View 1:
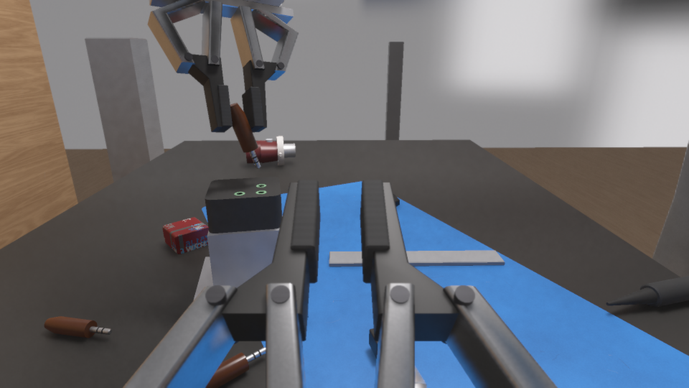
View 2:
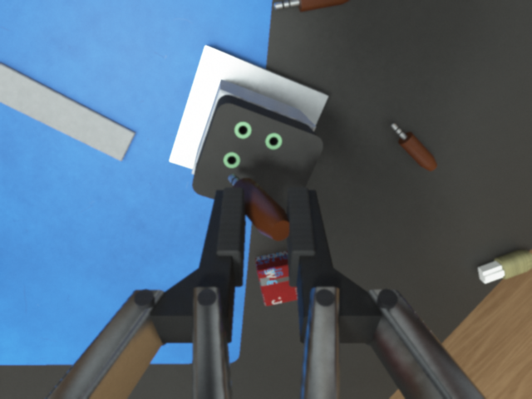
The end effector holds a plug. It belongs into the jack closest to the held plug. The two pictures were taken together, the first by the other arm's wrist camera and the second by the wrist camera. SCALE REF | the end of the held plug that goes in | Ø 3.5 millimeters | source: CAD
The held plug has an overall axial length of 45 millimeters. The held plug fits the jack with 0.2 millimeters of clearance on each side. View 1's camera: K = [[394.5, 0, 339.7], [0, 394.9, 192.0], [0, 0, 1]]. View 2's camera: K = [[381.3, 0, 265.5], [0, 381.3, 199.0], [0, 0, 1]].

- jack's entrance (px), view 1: (261, 185)
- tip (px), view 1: (258, 168)
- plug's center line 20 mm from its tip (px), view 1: (247, 140)
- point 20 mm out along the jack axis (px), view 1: (259, 157)
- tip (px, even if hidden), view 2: (232, 177)
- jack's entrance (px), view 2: (231, 160)
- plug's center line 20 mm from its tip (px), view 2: (250, 197)
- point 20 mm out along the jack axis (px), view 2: (232, 176)
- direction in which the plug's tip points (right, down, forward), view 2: [-0.40, -0.40, 0.82]
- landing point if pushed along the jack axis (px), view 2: (231, 167)
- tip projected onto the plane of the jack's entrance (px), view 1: (259, 184)

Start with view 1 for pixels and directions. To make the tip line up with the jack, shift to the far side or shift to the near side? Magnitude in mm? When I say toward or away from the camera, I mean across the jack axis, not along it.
3.2 mm to the near side

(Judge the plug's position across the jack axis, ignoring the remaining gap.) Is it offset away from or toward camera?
Away

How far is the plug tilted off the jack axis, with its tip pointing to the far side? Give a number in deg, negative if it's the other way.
4

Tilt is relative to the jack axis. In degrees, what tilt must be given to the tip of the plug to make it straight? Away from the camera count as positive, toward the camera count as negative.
-4°

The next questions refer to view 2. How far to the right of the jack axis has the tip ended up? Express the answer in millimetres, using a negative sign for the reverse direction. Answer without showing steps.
-0.3
